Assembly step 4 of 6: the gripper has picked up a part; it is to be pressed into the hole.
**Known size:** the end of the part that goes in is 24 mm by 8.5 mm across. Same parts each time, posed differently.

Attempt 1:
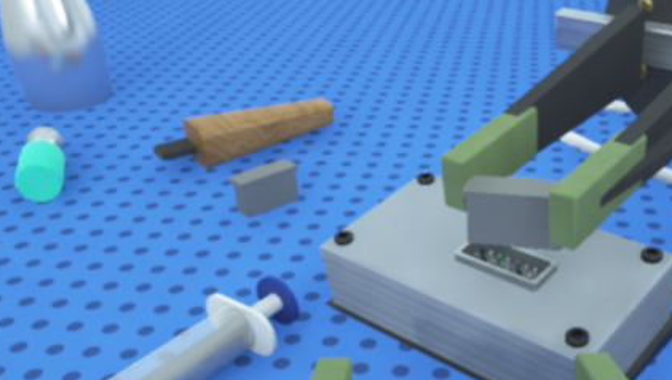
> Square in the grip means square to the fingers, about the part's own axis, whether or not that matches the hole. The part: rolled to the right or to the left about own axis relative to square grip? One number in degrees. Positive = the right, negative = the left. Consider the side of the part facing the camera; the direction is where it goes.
+25
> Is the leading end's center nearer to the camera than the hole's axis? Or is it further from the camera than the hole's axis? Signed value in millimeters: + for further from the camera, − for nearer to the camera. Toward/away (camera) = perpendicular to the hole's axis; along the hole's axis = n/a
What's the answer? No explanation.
-9.3
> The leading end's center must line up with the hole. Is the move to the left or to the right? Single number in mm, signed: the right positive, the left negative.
-3.2
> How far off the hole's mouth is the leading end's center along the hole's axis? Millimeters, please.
12.6 mm

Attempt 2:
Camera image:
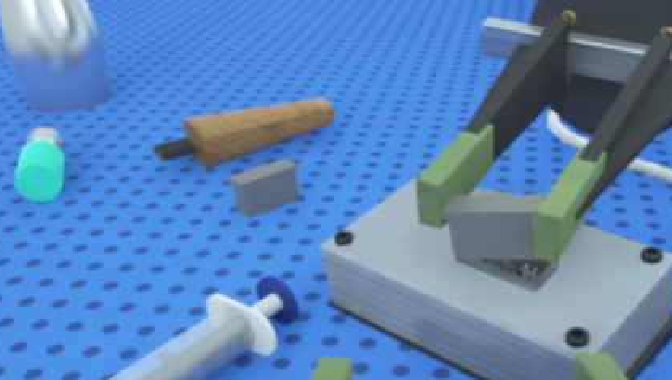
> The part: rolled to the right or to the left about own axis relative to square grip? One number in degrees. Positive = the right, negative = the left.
+11
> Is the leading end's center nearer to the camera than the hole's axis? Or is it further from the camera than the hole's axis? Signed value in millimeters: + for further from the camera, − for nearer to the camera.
-1.6
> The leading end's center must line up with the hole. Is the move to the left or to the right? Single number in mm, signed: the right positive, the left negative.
+1.2
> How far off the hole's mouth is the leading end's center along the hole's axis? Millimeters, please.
3.4 mm

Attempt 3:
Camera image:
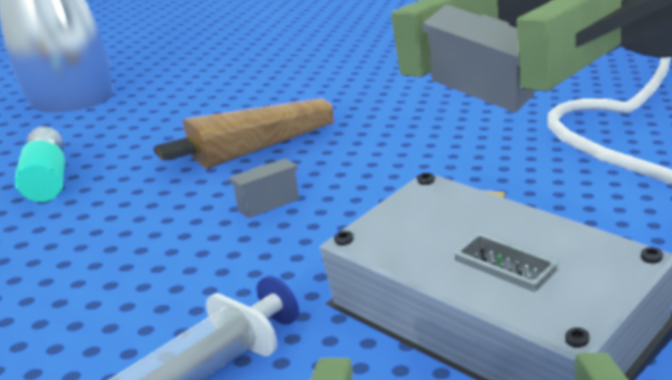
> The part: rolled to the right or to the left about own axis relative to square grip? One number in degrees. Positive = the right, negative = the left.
-1
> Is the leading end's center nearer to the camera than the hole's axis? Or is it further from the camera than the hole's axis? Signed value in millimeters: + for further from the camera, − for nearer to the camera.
+1.3
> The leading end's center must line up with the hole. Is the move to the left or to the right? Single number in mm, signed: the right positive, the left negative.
+3.4
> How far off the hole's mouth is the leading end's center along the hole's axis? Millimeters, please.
48.9 mm

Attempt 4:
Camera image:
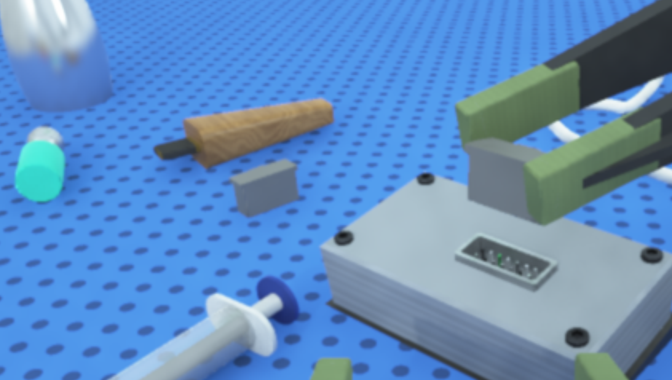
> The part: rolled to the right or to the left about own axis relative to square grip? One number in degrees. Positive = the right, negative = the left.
+19
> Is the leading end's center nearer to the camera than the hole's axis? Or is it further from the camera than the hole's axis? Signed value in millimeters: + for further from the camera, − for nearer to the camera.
-3.9
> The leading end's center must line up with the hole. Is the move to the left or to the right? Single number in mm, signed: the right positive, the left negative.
-2.5
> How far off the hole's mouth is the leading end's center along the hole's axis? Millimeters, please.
18.6 mm

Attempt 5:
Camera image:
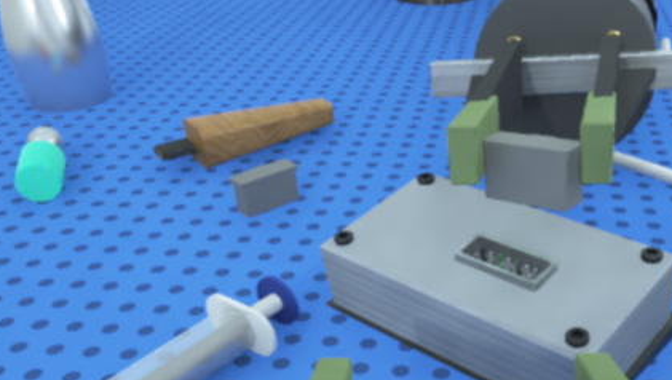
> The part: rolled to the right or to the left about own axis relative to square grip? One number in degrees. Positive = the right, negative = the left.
-28
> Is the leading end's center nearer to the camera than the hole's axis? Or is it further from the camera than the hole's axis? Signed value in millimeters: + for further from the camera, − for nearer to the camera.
-5.9
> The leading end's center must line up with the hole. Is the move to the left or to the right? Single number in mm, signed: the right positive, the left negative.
-7.7
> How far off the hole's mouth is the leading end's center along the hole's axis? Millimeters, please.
21.9 mm

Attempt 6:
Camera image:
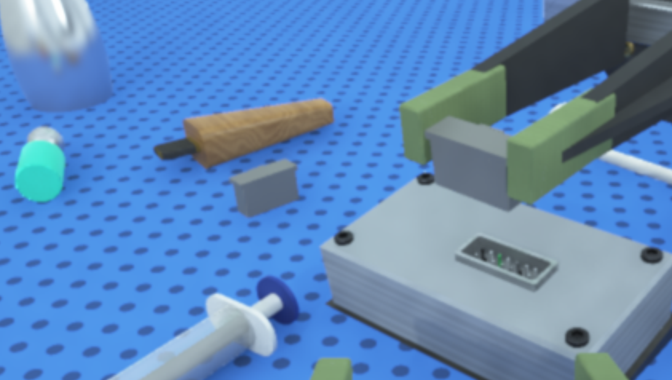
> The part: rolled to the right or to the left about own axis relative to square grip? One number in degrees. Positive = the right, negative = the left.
0
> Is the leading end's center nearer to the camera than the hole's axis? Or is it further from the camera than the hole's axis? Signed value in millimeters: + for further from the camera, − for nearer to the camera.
-6.1
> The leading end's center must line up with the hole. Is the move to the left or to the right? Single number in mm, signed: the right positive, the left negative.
+5.3
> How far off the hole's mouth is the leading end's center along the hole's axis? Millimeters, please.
25.7 mm

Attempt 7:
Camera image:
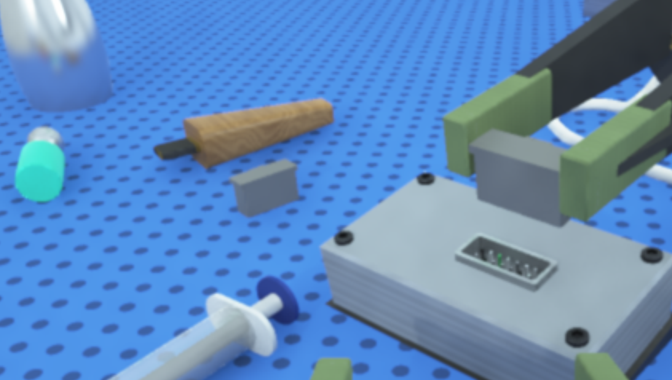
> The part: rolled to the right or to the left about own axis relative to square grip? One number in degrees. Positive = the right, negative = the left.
+3
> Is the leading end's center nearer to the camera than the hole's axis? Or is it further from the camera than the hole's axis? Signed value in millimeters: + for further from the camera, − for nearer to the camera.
-14.8
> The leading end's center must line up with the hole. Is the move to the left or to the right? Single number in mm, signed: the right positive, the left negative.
-6.1
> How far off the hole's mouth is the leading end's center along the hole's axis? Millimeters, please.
26.1 mm

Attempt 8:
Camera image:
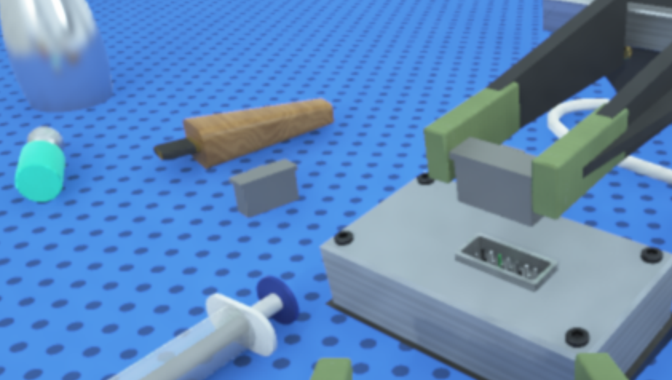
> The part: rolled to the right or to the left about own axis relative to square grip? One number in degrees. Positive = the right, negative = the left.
0
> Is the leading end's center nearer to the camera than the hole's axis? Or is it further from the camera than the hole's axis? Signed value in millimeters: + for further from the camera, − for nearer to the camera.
0.0
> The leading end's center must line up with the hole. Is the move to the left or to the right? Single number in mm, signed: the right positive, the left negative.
0.0
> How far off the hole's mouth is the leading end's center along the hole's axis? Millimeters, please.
16.5 mm
